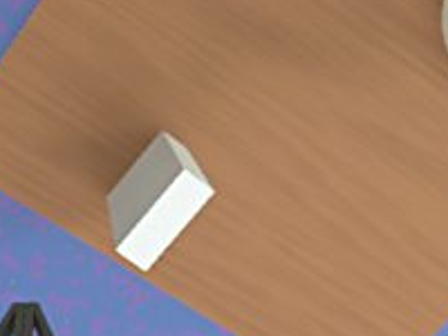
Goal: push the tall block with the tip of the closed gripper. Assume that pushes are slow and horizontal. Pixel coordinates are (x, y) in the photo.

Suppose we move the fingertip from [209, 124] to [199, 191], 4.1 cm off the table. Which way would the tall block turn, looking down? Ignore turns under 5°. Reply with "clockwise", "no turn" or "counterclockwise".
clockwise
